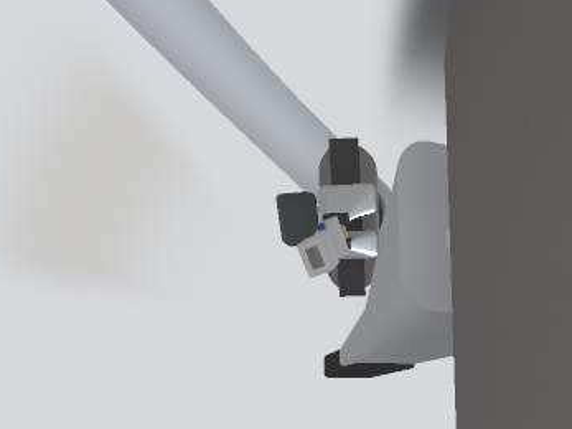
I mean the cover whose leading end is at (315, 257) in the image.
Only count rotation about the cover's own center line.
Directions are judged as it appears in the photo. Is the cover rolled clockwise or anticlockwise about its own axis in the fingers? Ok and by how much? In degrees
17° anticlockwise
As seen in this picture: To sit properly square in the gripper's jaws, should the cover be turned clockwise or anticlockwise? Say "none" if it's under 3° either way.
clockwise
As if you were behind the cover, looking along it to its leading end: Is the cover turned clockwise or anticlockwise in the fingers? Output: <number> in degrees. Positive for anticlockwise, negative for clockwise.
-17
